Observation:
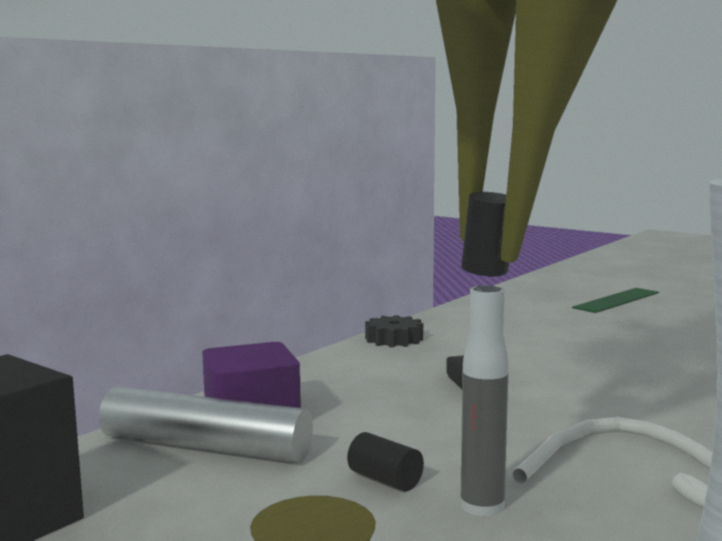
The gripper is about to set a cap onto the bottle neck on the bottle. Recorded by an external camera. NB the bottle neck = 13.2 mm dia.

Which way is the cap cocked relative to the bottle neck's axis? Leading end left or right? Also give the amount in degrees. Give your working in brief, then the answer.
Leading end at [484, 269]
20 mm back along its center line: [490, 219]
If it were straight, that would be at [485, 218]
The difference has a component of 4.8 px right
At about 2.65 px/mm, that's 4.8 / 2.65 = 1.8 mm
Its top leans asin(1.8 / 20) = 5° that way, so its leading end points left
Answer: 5° left

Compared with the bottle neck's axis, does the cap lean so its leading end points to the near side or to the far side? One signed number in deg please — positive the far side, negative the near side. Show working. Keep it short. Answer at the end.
If it were straight, the cap would be seen about 78° from end-on
It's seen about 72° from end-on
Its top leans 78 - 72 = 6° to the near side, so its leading end points to the far side
Answer: 6
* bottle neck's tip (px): [487, 289]
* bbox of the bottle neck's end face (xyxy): [470, 285, 504, 293]
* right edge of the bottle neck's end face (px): [504, 289]
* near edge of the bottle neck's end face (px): [487, 293]
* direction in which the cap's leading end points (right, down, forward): [-0.07, 0.95, 0.31]
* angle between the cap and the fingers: 0°

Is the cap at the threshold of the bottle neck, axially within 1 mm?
no
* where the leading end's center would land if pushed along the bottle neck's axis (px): [484, 288]
